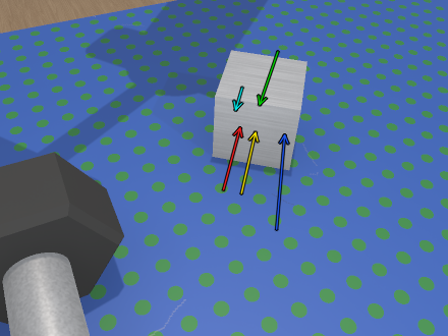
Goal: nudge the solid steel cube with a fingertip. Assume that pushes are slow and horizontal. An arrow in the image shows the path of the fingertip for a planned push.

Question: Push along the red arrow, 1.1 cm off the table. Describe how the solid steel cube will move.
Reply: It slides, and turns clockwise by about 15° (seen from above).
